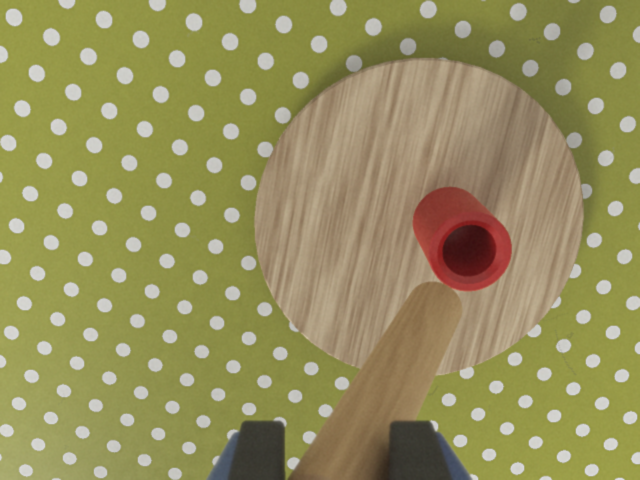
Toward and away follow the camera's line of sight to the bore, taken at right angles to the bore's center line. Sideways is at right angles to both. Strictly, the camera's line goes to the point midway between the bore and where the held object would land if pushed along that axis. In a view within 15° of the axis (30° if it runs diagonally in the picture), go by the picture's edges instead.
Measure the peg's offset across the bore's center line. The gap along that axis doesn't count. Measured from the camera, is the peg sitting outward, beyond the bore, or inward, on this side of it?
Outward

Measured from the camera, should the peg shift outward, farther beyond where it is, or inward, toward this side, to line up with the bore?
Inward

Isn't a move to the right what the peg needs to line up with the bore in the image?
Yes

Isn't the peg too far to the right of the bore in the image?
No

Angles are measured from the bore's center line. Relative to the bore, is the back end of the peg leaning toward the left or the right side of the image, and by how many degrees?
Toward the left side, 19.0 degrees

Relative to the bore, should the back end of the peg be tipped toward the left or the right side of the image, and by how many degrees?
Toward the right side, 19.0 degrees
